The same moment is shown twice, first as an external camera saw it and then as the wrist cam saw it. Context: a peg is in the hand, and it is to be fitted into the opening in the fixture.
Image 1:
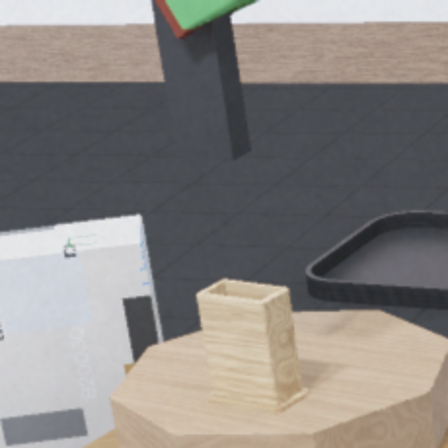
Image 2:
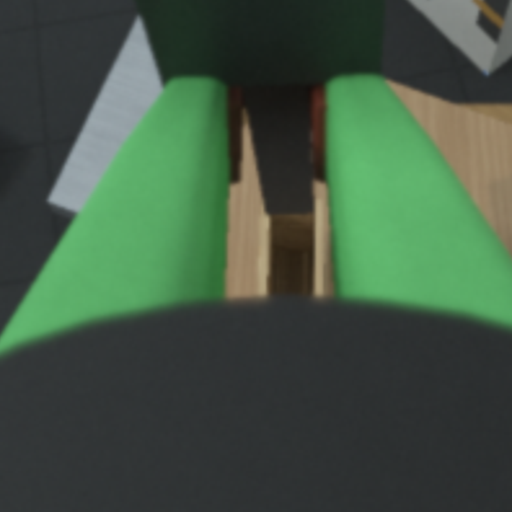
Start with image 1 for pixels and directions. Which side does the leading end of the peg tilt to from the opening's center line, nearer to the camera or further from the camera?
further
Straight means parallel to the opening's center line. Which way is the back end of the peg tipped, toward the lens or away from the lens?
Toward the lens
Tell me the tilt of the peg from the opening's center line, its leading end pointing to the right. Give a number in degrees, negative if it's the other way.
0.5
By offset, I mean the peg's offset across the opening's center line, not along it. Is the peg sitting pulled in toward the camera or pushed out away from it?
Pushed out away from the camera, 1.8 mm.
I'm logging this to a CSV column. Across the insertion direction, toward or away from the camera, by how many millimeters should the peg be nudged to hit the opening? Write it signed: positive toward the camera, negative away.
1.8
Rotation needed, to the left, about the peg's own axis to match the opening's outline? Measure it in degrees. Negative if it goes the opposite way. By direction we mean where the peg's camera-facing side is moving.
2.1
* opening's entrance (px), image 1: (242, 290)
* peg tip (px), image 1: (214, 153)
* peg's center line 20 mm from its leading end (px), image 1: (203, 89)
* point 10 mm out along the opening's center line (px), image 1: (238, 261)
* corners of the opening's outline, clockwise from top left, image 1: (203, 292), (224, 281), (281, 289), (260, 300)
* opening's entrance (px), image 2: (291, 251)
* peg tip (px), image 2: (289, 163)
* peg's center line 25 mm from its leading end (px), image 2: (283, 110)
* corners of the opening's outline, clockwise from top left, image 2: (268, 205), (315, 206), (315, 297), (266, 297)
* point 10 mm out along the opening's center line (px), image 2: (291, 237)
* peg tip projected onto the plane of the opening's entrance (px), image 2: (291, 239)
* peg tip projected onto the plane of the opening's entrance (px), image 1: (234, 290)
